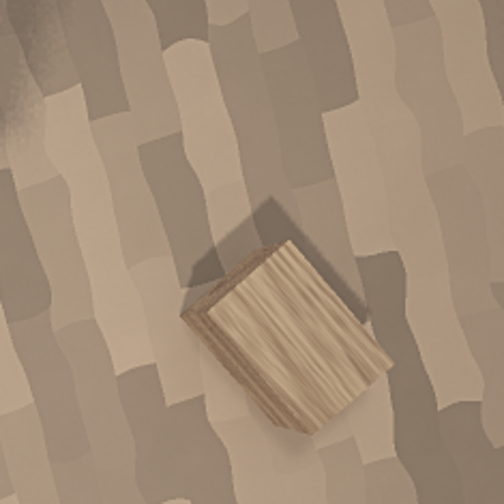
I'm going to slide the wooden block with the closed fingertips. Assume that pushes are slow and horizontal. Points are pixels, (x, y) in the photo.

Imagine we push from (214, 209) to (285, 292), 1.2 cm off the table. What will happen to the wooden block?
It slides, and turns clockwise by about 25° (seen from above).
